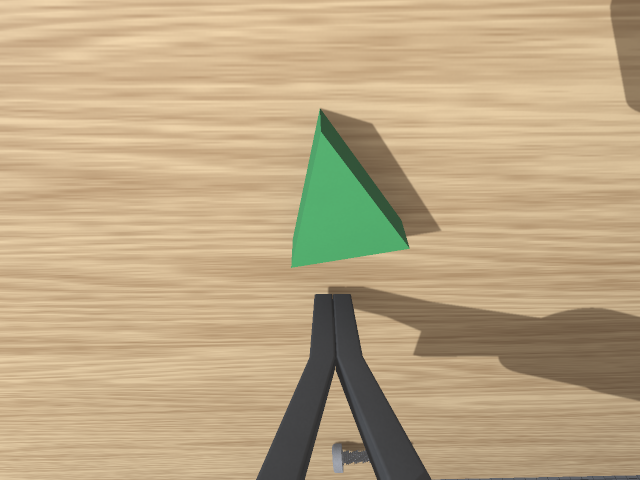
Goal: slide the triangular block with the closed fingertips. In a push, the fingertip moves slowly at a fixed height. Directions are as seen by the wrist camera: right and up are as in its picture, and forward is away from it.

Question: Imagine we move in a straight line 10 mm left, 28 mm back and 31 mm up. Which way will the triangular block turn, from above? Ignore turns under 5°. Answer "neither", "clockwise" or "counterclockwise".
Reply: clockwise

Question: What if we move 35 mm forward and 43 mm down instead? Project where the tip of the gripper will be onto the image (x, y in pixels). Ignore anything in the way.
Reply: [330, 373]

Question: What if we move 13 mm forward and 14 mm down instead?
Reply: [331, 328]
